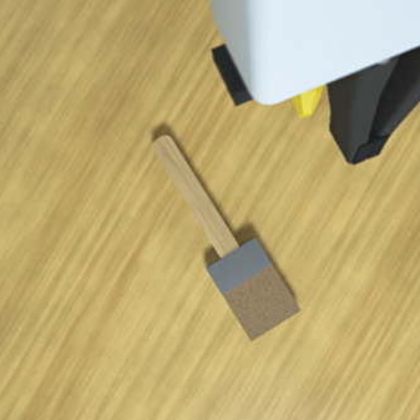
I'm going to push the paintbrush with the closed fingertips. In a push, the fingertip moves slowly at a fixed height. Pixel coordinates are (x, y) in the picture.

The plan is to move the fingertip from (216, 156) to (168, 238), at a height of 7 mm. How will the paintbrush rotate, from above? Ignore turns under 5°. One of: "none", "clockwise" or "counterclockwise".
counterclockwise
